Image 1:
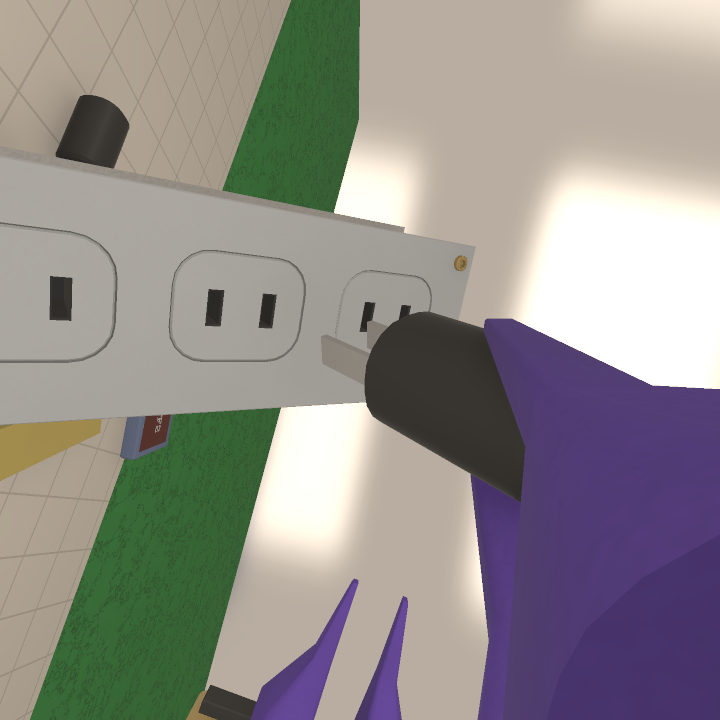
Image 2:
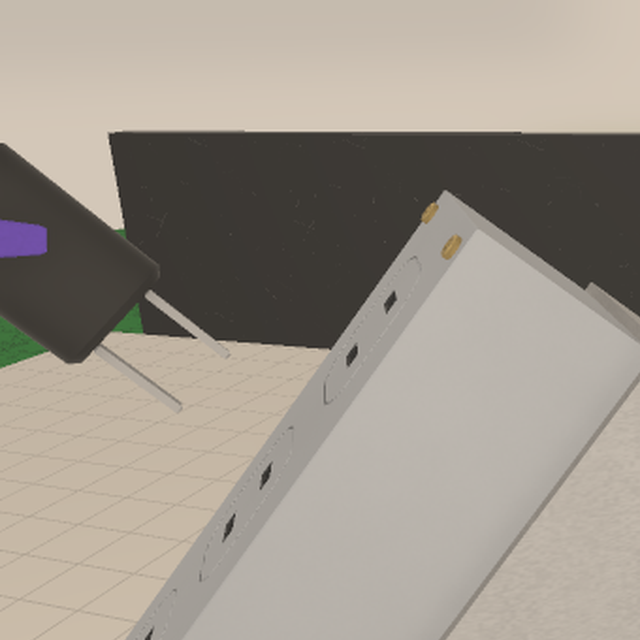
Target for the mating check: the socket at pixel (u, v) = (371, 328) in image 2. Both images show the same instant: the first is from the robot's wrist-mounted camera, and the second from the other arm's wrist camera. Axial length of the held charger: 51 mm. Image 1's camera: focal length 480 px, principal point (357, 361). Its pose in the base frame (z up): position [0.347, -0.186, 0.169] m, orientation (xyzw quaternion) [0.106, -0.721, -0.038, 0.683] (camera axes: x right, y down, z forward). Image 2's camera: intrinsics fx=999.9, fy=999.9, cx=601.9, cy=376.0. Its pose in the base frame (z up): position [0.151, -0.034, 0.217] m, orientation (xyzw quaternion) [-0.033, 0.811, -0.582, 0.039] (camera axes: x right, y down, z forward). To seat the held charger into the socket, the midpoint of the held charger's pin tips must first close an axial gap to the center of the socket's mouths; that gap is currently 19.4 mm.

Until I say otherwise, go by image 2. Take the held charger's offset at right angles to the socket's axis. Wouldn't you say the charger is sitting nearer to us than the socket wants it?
No
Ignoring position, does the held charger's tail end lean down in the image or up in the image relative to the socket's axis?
Up
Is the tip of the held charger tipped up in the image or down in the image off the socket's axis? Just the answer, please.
Down
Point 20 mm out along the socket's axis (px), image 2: (277, 269)
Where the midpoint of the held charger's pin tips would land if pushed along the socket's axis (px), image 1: (306, 319)
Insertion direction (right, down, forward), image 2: [0.76, 0.52, 0.38]
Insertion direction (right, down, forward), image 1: [-0.54, -0.32, 0.78]
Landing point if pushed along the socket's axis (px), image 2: (296, 434)
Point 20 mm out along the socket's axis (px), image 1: (433, 338)
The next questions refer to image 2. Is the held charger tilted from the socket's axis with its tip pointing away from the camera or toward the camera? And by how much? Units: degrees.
1° away
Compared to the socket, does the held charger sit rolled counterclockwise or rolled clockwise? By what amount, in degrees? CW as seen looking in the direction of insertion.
14° counterclockwise
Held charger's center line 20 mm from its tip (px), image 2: (110, 310)
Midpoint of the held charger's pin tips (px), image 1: (346, 341)
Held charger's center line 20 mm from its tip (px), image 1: (412, 369)
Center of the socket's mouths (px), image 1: (385, 318)
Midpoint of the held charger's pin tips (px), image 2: (204, 381)
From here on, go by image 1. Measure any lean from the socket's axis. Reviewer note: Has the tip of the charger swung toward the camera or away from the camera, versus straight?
The tip has swung 7° toward the camera.
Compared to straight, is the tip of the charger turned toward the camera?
Yes
